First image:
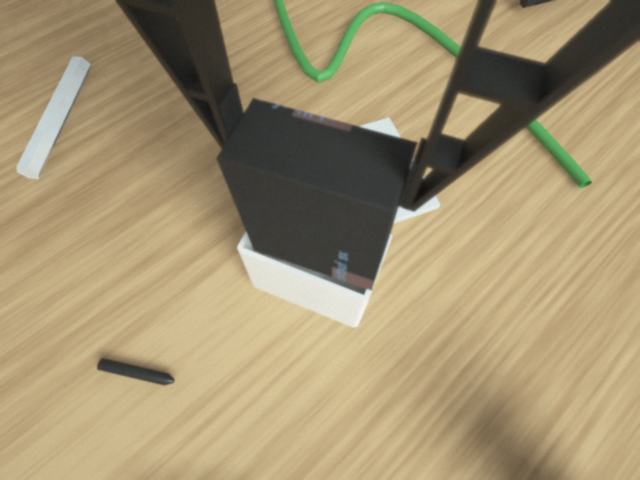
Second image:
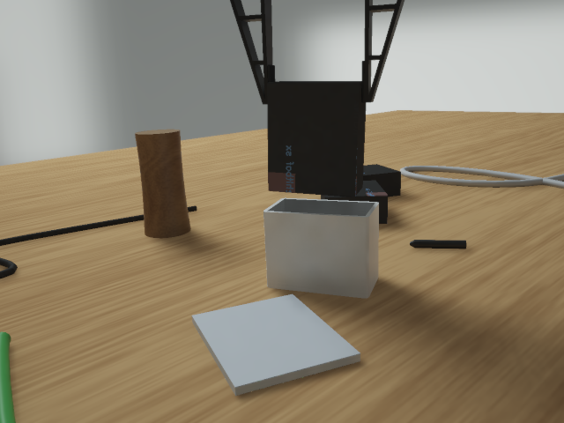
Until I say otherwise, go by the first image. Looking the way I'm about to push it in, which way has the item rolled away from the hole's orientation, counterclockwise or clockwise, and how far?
Counterclockwise, 2°.
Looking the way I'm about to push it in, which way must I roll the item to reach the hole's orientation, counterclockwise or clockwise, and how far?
Clockwise, 2°.
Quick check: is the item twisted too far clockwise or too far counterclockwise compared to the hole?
counterclockwise
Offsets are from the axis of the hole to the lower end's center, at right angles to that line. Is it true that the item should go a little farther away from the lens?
Yes
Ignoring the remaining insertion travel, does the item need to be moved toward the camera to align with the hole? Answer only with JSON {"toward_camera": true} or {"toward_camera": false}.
{"toward_camera": false}
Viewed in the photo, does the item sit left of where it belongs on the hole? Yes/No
No
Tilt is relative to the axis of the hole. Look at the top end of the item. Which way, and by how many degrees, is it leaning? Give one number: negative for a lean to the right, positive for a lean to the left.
+2°
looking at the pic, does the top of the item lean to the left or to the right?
left
